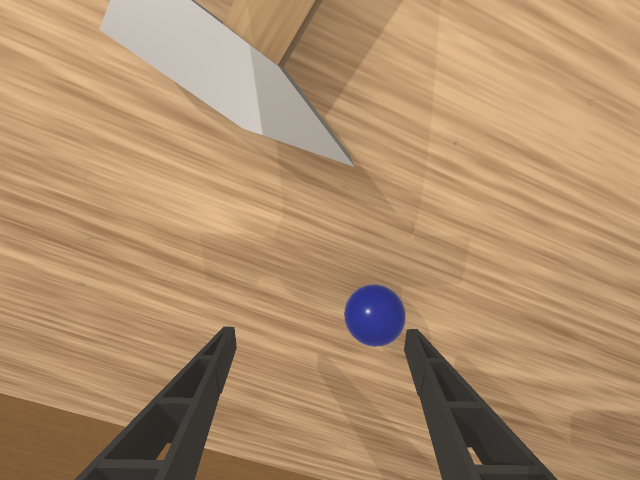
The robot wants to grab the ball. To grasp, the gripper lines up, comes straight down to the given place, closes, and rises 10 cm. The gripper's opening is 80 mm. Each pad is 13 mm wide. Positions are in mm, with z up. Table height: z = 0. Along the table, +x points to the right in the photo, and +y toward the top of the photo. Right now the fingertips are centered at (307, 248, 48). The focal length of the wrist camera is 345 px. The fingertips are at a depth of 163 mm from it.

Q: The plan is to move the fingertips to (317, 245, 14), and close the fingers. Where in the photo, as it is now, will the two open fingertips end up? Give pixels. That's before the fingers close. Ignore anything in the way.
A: (268, 302) and (409, 304)

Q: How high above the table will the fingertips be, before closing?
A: 14 mm

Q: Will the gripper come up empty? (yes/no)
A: no

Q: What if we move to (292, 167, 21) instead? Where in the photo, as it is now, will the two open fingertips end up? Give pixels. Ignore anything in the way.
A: (235, 410) and (360, 412)

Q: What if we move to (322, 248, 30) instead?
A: (272, 314) and (426, 316)

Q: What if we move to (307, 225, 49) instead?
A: (239, 376) and (400, 378)

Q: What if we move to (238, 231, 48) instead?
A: (99, 364) and (261, 366)

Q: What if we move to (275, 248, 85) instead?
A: (126, 403) and (339, 406)

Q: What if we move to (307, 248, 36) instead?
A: (241, 322) and (400, 324)

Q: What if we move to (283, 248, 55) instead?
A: (179, 347) and (355, 349)

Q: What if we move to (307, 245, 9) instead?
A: (251, 297) and (390, 299)
